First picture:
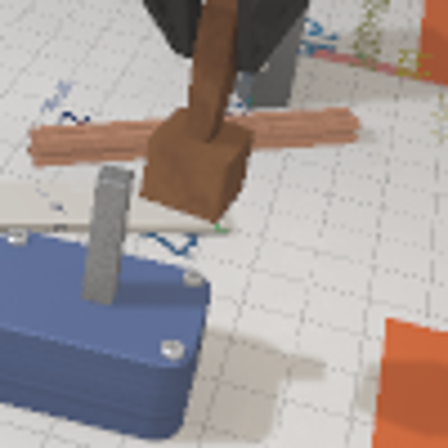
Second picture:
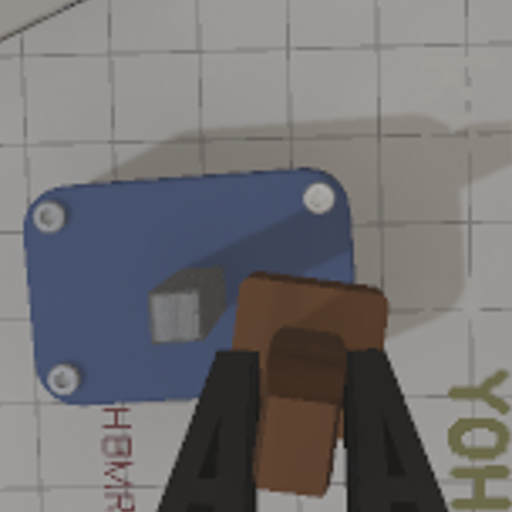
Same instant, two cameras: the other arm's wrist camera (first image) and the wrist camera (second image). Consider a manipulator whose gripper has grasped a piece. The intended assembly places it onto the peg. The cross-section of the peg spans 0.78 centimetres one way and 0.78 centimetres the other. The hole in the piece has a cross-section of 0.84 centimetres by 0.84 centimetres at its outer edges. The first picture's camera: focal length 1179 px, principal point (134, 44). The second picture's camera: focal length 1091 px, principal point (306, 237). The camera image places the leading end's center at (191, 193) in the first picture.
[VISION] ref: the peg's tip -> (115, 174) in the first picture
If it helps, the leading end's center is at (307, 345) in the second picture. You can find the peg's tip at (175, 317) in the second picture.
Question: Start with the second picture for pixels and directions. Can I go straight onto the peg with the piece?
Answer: Not yet. Tilt the piece's tail end 3 deg toward the bottom of the picture, pivoting on its leading end. Turn it 12 deg anticlockwise, as seen from its tail end. Shift the piece 20 mm to the left and 4 mm toward the top of the picture. Then slide it straight on.

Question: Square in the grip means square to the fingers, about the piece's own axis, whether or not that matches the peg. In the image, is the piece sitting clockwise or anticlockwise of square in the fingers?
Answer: clockwise

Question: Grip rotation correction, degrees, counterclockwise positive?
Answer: +8°

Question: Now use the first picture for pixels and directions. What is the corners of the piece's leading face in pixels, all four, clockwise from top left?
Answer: (169, 163), (244, 189), (216, 225), (137, 197)

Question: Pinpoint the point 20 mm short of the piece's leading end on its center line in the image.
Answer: (206, 118)

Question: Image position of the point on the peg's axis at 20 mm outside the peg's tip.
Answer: (125, 102)

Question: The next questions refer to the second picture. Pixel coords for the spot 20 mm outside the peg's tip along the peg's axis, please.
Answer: (152, 339)

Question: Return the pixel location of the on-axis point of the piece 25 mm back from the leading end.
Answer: (304, 370)

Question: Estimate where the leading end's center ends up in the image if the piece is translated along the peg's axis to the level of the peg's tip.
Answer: (308, 342)

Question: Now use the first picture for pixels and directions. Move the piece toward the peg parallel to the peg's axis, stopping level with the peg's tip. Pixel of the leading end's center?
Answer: (190, 202)

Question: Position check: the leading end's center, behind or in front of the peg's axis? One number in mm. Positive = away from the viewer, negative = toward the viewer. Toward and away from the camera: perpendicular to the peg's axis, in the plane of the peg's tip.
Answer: -7

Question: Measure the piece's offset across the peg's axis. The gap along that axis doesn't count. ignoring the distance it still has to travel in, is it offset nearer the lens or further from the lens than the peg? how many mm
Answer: nearer the lens, 7 mm
